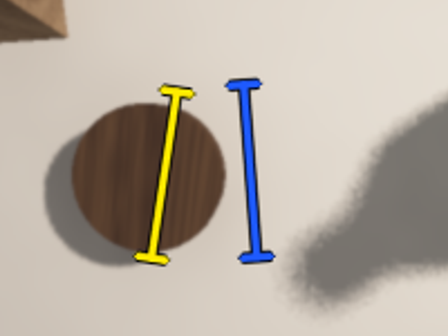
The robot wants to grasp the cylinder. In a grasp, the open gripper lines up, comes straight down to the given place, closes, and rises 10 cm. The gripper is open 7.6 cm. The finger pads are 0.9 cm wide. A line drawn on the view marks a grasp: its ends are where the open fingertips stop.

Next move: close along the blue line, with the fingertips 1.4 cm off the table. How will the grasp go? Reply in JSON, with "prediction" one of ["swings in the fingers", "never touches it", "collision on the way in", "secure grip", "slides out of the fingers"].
{"prediction": "never touches it"}
